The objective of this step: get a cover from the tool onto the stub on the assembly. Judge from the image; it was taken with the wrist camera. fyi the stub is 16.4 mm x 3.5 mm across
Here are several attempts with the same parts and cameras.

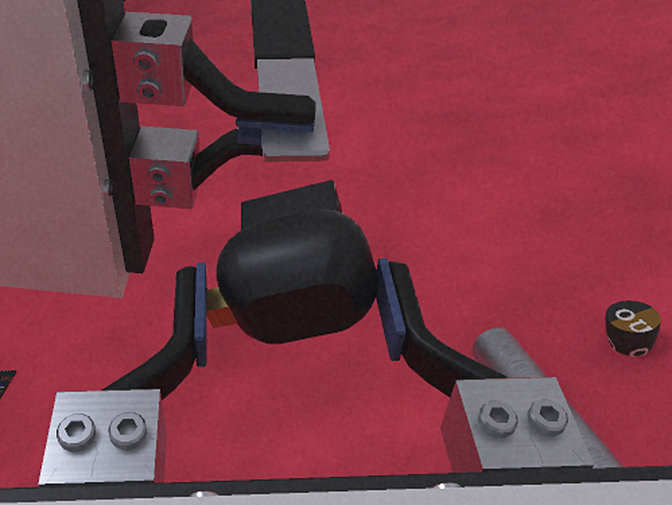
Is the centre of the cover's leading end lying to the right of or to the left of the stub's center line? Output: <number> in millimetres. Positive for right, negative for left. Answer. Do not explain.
-2.5
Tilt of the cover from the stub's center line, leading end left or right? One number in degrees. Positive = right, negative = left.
1
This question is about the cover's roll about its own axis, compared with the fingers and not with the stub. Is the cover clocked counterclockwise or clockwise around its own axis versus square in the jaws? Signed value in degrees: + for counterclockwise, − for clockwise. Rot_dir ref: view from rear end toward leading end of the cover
18
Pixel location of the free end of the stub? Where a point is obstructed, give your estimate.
(296, 158)

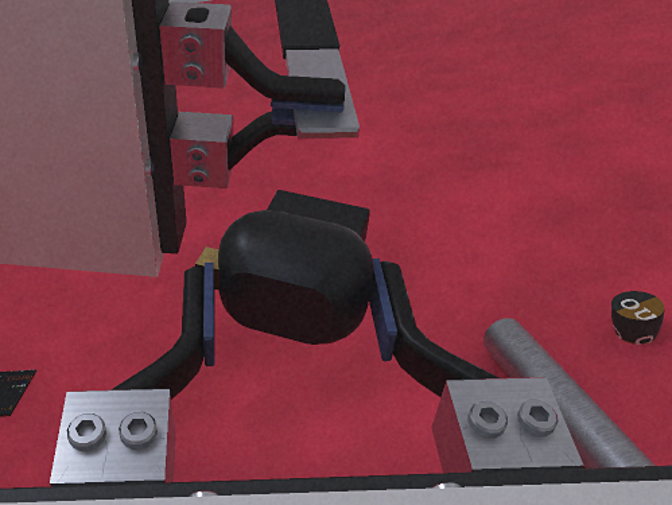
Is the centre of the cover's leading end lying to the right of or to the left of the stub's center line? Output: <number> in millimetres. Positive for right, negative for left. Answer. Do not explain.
-5.4
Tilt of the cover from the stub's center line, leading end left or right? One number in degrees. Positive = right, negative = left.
20
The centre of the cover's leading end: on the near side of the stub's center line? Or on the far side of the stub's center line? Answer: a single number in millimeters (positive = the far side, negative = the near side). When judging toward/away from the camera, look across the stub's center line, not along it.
-2.0
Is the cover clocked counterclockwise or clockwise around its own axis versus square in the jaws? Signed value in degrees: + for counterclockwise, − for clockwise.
-1
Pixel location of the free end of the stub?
(328, 135)

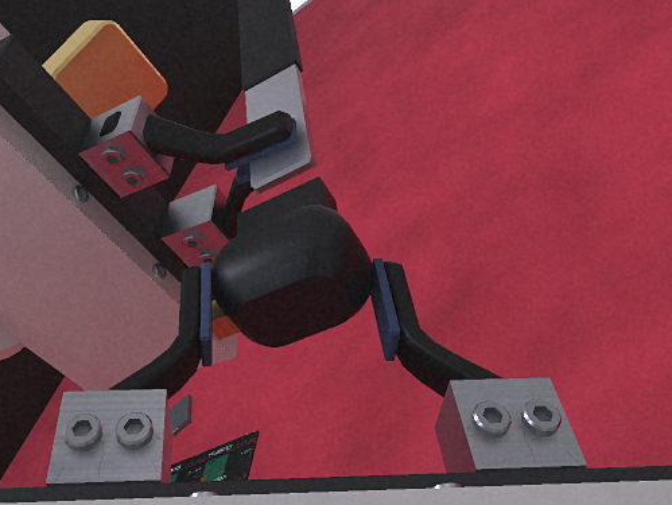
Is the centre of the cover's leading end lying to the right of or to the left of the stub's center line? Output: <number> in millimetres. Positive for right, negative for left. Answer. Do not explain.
-0.4
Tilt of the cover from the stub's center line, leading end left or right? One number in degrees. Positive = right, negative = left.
1
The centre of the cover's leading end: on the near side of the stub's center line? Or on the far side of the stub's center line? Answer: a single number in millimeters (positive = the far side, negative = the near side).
2.4
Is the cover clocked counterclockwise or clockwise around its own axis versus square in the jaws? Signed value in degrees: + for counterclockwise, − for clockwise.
30
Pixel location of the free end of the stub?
(284, 178)

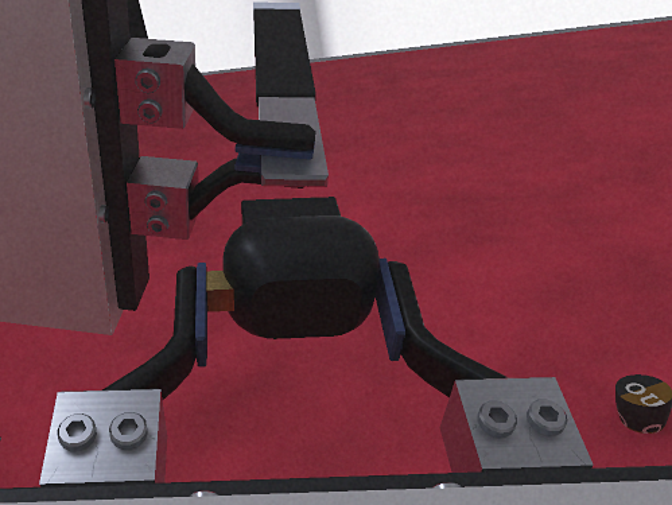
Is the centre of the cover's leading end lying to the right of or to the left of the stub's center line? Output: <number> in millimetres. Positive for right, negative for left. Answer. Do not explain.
-2.3
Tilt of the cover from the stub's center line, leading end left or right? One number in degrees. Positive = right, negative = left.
-3
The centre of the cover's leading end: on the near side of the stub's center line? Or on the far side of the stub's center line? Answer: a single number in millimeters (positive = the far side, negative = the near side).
1.0
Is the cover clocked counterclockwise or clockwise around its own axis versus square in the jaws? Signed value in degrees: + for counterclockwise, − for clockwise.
0
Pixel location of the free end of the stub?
(294, 182)
